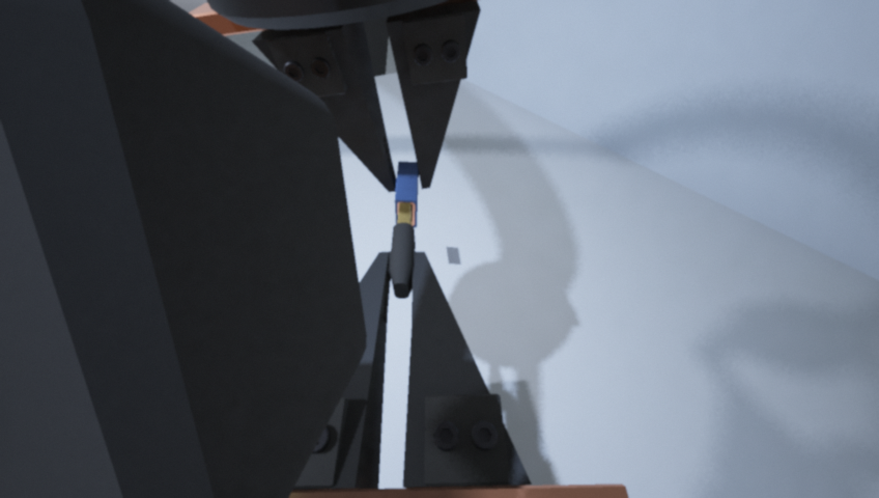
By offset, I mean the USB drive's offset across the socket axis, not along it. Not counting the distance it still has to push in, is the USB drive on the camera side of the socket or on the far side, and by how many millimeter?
On the camera side, 2.7 mm.

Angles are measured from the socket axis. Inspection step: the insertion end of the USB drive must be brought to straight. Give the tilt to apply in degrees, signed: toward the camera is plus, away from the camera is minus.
2°

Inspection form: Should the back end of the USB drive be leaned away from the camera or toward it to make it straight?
The back end should be leaned 2° away from the camera.
